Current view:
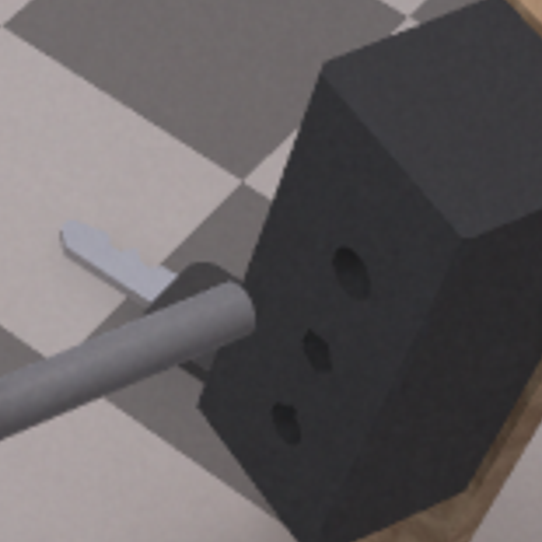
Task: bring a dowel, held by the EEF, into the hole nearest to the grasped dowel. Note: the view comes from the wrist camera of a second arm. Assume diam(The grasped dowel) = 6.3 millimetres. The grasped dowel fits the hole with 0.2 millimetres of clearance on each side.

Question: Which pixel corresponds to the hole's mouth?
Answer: (351, 273)

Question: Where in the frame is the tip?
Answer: (238, 308)

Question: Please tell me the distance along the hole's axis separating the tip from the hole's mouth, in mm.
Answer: 15.1

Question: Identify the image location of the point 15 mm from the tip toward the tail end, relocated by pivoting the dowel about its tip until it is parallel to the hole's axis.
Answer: (124, 356)

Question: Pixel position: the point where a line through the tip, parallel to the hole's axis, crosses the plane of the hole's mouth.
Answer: (349, 261)

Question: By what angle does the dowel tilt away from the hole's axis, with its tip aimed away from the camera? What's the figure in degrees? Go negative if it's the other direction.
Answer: 1.6

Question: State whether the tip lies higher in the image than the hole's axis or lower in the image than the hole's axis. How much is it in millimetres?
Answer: 1.4 mm higher

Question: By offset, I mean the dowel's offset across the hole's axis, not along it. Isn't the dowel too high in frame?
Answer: Yes

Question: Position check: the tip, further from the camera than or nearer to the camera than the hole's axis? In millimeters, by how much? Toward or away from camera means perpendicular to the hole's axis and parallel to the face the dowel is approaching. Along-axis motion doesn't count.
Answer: 0.6 mm nearer
